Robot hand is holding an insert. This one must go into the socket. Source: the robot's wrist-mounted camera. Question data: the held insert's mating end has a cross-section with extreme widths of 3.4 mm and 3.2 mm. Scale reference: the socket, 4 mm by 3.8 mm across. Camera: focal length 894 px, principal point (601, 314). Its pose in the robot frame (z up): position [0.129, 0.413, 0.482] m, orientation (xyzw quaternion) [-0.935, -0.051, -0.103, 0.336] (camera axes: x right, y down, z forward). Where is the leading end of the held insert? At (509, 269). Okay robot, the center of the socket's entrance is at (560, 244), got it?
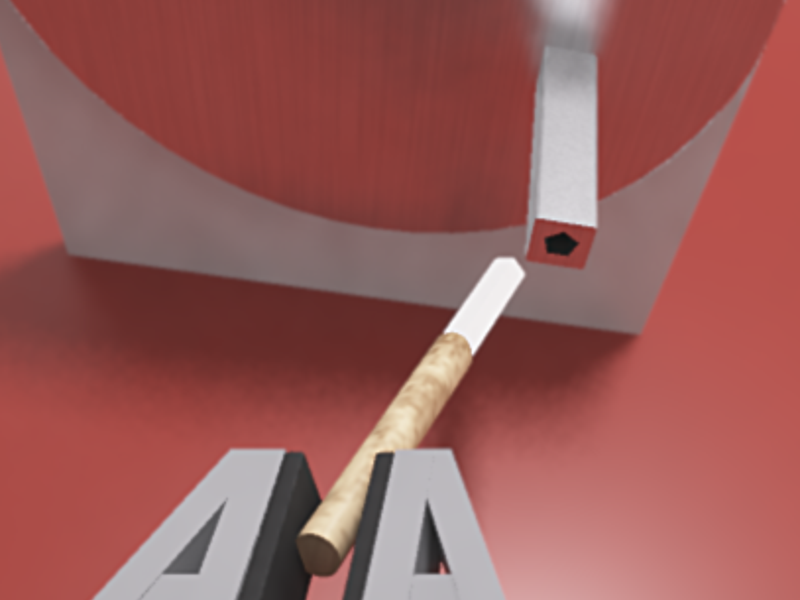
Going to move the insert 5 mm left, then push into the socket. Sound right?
Not yet. That move goes the wrong way. Tilt the insert's rear end 19.0° right and 10.0° to the far side, pivoting on its leading end. Turn it 7.9° counterclockwise, as seen from its rear end. Shift the insert 5 mm right. Then guide it straight in.
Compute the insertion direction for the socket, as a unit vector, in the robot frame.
[-0.03, 1.00, 0.00]
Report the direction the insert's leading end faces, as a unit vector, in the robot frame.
[0.31, 0.94, -0.12]
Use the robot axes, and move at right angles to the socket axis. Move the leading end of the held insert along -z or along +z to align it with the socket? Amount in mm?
1 mm +z
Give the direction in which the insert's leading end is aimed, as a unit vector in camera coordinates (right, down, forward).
[0.30, -0.60, 0.74]
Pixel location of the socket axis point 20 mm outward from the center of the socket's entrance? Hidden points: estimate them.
(555, 395)
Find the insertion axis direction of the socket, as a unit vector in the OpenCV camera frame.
[-0.01, -0.77, 0.63]
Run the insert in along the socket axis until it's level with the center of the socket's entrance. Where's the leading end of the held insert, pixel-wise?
(511, 242)
